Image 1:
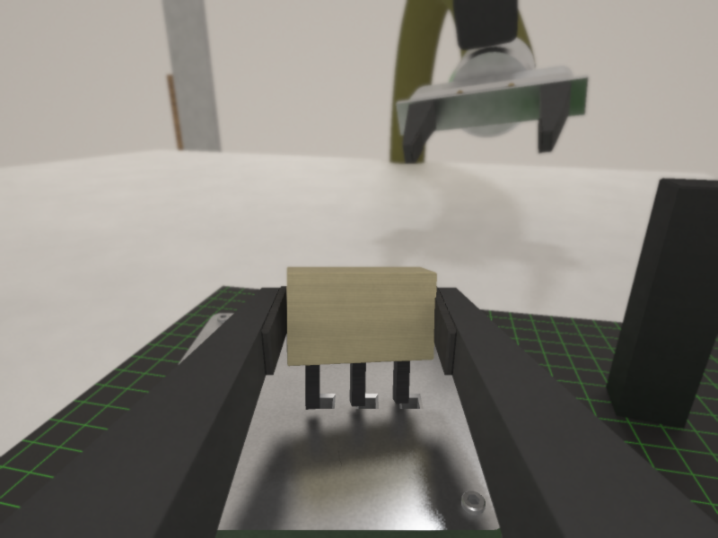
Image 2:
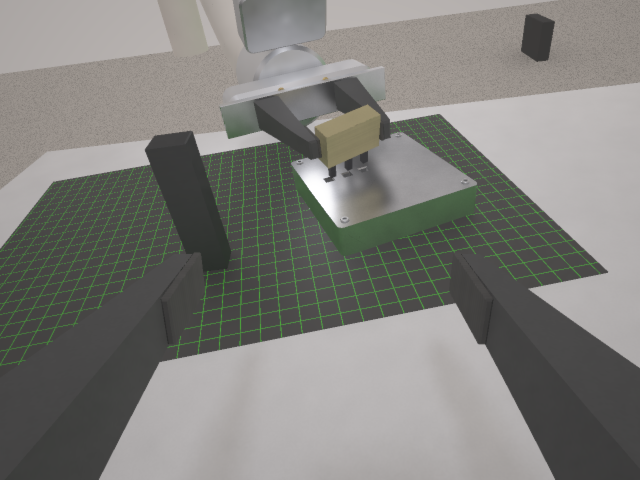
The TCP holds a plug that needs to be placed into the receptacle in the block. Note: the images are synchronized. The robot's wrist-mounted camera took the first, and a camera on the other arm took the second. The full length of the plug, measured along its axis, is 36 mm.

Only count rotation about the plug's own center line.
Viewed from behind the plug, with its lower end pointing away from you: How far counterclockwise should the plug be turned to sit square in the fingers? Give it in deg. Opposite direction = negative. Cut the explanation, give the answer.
-10
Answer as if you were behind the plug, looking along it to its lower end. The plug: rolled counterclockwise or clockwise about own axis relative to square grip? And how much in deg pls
Counterclockwise, 10°
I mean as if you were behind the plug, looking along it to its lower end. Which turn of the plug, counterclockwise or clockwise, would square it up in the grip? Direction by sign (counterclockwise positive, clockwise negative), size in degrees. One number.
-10
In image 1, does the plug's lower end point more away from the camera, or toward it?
Away
